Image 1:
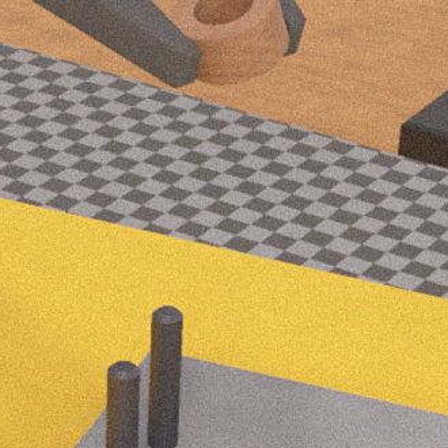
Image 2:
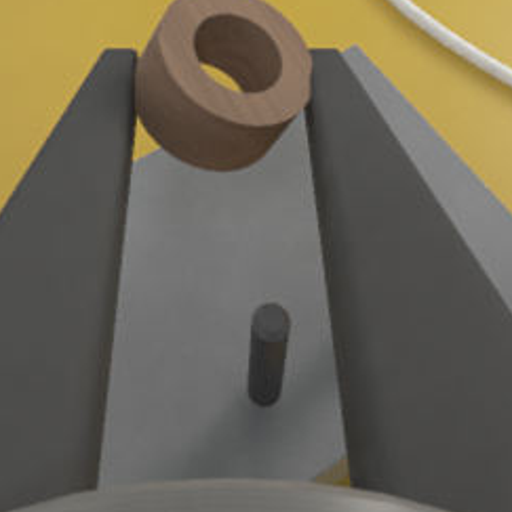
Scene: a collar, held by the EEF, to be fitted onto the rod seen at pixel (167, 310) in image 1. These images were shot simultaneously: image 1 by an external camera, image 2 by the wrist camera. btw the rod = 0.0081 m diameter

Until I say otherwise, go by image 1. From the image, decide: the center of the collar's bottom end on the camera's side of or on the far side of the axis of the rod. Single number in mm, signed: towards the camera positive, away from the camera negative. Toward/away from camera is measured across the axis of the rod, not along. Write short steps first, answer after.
Image 1: lower end at (237,51), rod at (167,310)
Image 2: lower end at (205,101), rod at (271,319)
Let g be the gap along the axis, d the offset away from image 1's camera, and s the offset to the right in image 1
s ≈ 14.1 mm
In image 1 it looks 61.8 mm out along the axis: 0.87 g + 0.5 d - 0.01 s = 61.8
In image 2 it looks 30.4 mm out along the axis: 0.38 g - 0.79 d + 0.47 s = 30.4
Solving: g = 69.3 mm, d = 3.3 mm
=> -3.3
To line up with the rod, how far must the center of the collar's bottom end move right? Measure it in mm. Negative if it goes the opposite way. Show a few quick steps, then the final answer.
Lower end at (237,51), rod at (167,310)
Gap along the axis ≈ 69.4 mm
Pushed straight on, it lands at (223,306)
Its miss has a component of 55.7 px right
Scale that way ≈ 3.96 px/mm
Offset = 55.7 / 3.96 = 14.1 mm
=> -14.1
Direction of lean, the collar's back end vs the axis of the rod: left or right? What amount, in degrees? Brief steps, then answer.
Lower end at (237,51)
10 mm back along its center line: (227,18)
If it were straight, that would be at (239,11)
The difference has a component of 12.1 px left
At about 4.29 px/mm, that's 12.1 / 4.29 = 2.8 mm
Its back end leans asin(2.8 / 10) = 16° that way, so its lower end points right
=> 16 degrees left
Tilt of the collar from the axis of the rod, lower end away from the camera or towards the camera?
Away
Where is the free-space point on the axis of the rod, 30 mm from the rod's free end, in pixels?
(171,204)
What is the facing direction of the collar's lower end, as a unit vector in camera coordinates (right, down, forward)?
[0.30, 0.67, 0.68]
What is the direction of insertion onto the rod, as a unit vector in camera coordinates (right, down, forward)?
[0.00, 0.84, 0.54]
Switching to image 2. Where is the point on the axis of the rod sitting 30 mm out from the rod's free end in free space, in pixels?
(278,252)
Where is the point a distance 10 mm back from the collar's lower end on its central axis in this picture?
(229,65)
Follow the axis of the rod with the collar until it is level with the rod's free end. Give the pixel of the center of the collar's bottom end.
(207,290)
